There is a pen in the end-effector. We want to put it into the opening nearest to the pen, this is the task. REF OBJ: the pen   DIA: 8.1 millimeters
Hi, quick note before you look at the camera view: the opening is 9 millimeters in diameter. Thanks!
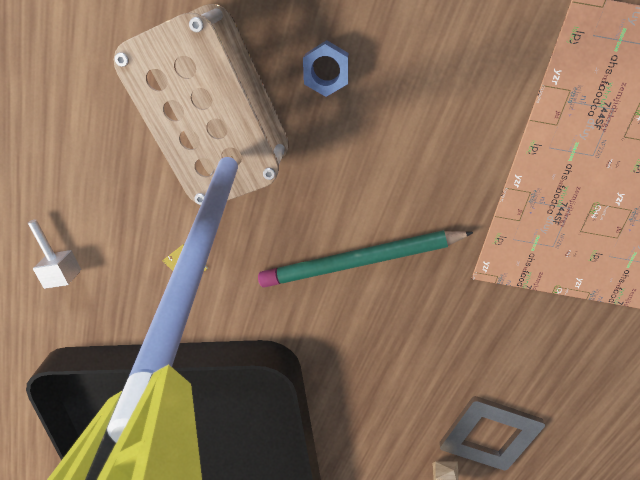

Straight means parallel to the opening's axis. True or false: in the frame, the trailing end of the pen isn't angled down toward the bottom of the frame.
False
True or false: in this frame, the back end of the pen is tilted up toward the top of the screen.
False
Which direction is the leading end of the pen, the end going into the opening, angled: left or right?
left
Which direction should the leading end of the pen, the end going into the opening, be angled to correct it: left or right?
right
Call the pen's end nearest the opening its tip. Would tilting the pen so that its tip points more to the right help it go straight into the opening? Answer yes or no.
yes
